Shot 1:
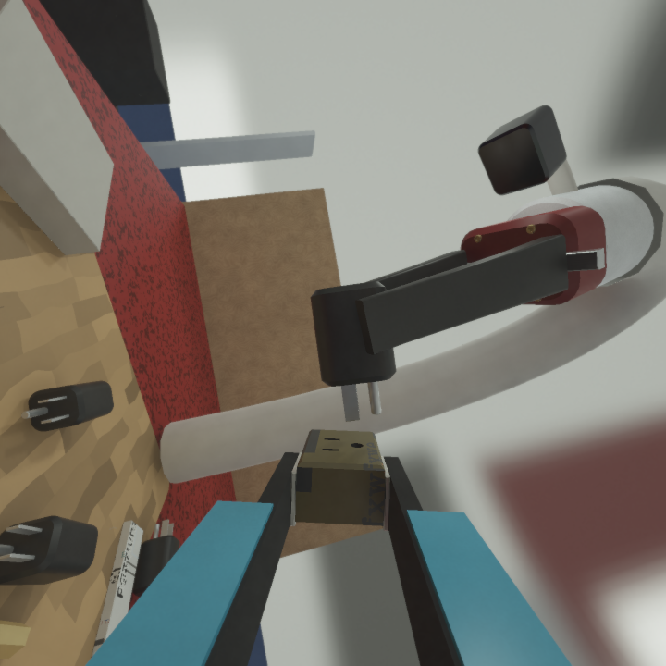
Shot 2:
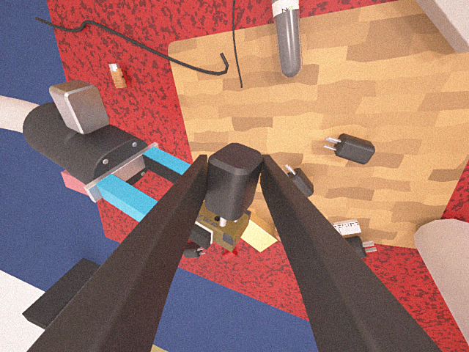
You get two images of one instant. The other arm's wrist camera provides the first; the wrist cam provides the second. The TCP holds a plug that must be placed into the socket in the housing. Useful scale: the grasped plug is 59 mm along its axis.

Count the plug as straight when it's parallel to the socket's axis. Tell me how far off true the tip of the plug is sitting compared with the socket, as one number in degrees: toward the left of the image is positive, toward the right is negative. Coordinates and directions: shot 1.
-9.3°

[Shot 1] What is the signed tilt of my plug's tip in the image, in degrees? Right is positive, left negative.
9.3°

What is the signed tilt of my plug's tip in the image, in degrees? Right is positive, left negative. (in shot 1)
9.3°

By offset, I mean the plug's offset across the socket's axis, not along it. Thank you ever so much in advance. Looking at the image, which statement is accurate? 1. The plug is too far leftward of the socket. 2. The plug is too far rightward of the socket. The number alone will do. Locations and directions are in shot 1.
2

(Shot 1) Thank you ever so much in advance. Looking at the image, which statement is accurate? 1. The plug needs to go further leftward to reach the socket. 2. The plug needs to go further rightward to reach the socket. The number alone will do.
1

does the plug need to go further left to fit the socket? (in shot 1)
yes

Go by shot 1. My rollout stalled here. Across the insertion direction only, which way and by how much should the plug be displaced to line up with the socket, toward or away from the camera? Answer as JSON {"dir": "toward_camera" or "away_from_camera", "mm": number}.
{"dir": "toward_camera", "mm": 11}

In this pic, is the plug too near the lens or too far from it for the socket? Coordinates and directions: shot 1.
Too far

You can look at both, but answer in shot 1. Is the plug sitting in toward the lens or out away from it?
out
